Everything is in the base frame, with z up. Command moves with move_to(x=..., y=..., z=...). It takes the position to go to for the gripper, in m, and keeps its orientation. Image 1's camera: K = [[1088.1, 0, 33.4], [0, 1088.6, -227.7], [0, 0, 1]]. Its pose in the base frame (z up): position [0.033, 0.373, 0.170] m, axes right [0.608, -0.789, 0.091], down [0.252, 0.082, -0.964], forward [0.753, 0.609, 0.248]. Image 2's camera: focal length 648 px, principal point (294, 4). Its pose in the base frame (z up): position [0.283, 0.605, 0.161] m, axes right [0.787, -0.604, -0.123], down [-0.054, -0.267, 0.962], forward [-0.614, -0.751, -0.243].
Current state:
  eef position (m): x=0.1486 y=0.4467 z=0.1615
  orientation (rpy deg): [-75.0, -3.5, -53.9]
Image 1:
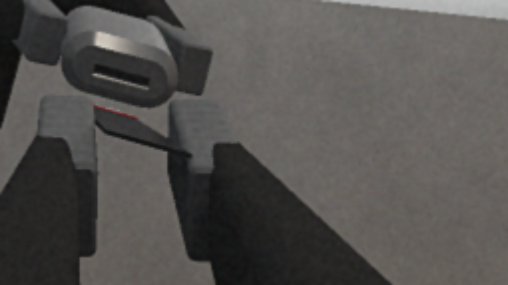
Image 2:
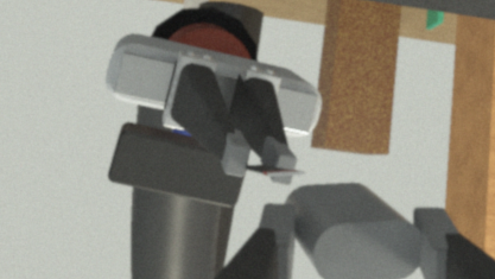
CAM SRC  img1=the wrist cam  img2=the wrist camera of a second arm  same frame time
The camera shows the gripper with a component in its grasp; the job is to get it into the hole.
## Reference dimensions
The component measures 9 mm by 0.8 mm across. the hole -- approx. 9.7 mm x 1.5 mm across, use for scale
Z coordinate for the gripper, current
0.1615

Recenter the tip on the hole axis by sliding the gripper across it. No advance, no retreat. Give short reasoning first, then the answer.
Now at x=0.1486 y=0.4467 z=0.1615
Move by x=0.0027 y=-0.0035 z=-0.0001
x: 0.1486 + 0.0027 = 0.1513
y: 0.4467 - 0.0035 = 0.4432
z: 0.1615 - 0.0001 = 0.1614
Final answer: move_to(x=0.1513, y=0.4432, z=0.1614)
